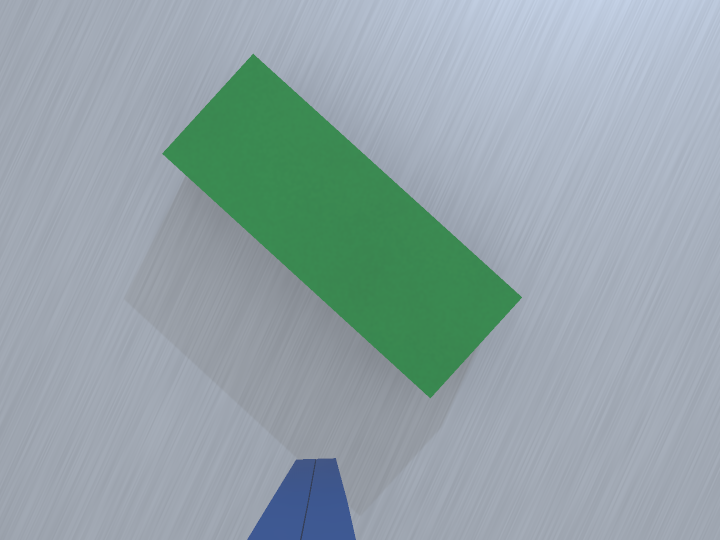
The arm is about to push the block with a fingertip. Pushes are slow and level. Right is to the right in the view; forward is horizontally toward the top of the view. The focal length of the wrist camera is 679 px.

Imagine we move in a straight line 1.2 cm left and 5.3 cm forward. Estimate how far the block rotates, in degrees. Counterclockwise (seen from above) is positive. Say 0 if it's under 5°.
-19

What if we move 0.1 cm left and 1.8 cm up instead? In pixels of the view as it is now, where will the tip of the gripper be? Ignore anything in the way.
[300, 516]

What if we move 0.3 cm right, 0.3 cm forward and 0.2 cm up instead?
[335, 467]

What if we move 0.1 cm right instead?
[326, 480]
